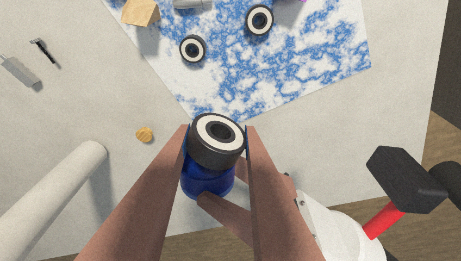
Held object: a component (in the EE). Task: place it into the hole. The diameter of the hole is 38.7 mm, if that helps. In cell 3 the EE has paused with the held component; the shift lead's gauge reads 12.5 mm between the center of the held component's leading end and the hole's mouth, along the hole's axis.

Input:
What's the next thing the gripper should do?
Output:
Tilt the component's tail end 20° left and 6° away from the camera, pivoting on its leading end. Move the component 5 mm left and 3 mm away from the camera. Then push it straight in.
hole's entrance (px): [206, 158]
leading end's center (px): [212, 147]
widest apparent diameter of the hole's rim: 53 px
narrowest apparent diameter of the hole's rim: 37 px
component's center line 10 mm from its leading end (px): [217, 137]
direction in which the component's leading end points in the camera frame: [-0.38, 0.72, 0.57]
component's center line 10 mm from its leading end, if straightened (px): [212, 136]
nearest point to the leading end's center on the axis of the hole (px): [205, 144]
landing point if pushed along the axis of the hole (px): [213, 161]
